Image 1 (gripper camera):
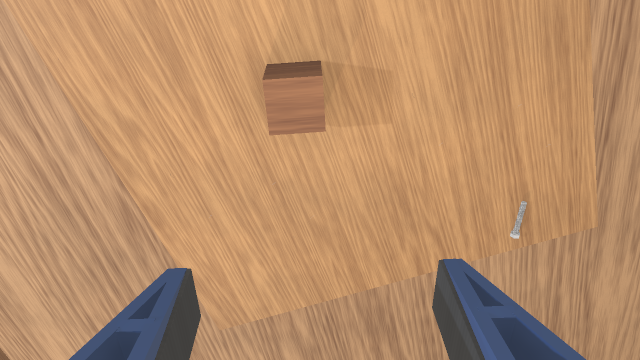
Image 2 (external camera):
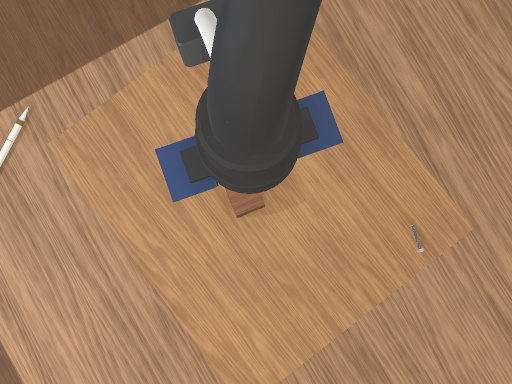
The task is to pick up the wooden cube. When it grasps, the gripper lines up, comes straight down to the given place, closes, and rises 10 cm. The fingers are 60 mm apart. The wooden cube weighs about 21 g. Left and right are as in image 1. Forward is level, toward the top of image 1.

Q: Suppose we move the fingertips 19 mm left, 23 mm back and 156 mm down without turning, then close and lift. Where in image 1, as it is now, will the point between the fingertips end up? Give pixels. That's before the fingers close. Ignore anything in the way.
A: (278, 131)

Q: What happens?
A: It's held firmly, and lifts cleanly.

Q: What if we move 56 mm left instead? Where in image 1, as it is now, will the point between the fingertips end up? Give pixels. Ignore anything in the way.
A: (90, 293)

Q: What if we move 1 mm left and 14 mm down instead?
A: (311, 253)
